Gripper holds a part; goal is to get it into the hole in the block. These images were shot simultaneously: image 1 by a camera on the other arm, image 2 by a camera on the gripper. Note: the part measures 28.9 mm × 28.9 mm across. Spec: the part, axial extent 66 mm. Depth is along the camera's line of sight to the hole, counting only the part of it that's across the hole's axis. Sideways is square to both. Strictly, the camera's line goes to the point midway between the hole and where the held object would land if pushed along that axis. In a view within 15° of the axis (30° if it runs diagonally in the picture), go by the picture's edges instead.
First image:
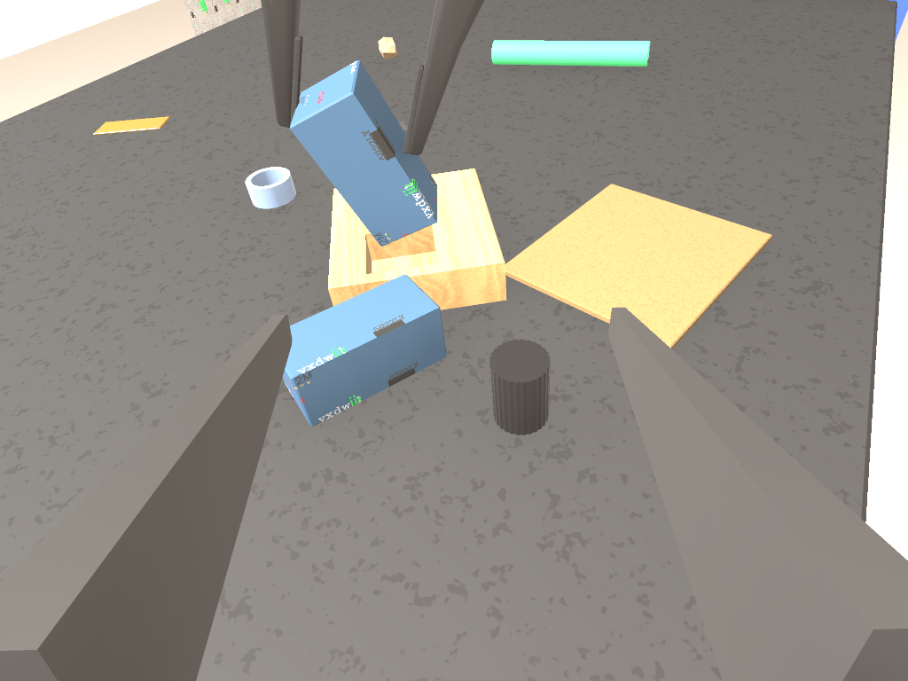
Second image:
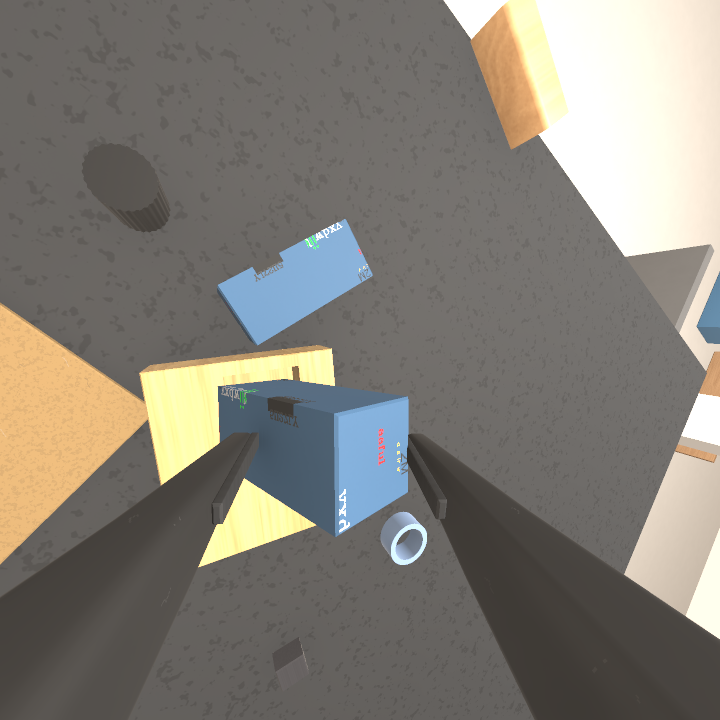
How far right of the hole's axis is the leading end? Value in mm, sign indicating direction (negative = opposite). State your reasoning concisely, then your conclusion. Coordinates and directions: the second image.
Leading end at (254, 417), hole at (266, 406)
Gap along the axis ≈ 17.6 mm
Pushed straight in, it lands at (250, 406)
Its miss has a component of 15.0 px left
Scale that way ≈ 2.29 px/mm
Offset = 15.0 / 2.29 = 6.6 mm
Answer: -6.6
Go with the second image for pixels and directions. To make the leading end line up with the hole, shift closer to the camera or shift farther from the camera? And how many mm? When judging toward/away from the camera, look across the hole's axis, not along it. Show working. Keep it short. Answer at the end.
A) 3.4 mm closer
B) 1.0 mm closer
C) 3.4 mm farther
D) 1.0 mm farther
The second image: leading end at (254, 417), hole at (266, 406)
The first image: leading end at (410, 216), hole at (400, 248)
Let g be the gap along the axis, d the offset away from the second image's camera, and s the offset to the right in the second image
s ≈ -6.6 mm
In the second image it looks 1.6 mm out along the axis: 0.3 g + 0.95 d + 0.07 s = 1.6
In the first image it looks 13.6 mm out along the axis: 0.83 g + 0.54 d - 0.12 s = 13.6
Solving: g = 17.6 mm, d = -3.4 mm
Answer: C
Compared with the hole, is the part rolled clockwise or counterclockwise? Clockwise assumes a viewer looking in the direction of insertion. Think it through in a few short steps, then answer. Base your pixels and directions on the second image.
Across its leading end, its midline runs from (253, 383) to (255, 450)
Matched to the hole, that would run from (249, 384) to (258, 449)
So it's rolled about 7° clockwise
Answer: clockwise
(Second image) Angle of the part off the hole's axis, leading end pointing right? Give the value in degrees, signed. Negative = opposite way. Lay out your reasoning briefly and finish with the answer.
Leading end at (254, 417)
50 mm back along its center line: (337, 445)
If it were straight, that would be at (274, 473)
The difference has a component of 69.7 px right
At about 3.74 px/mm, that's 69.7 / 3.74 = 18.6 mm
Its tail end leans asin(18.6 / 50) = 22° that way, so its leading end points left
Answer: -22
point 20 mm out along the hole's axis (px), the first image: (393, 212)
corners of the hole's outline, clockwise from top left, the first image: (365, 234), (431, 224), (438, 263), (366, 274)
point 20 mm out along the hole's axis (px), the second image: (273, 418)
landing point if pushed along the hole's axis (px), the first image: (415, 247)
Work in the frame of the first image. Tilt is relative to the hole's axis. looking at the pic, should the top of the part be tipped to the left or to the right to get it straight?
right
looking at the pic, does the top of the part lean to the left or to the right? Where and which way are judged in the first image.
left
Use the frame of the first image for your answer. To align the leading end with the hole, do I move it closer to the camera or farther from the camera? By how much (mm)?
farther, 1.7 mm
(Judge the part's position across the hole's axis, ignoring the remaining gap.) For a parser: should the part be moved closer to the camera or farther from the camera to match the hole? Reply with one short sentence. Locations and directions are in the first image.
It should be moved farther from the camera.
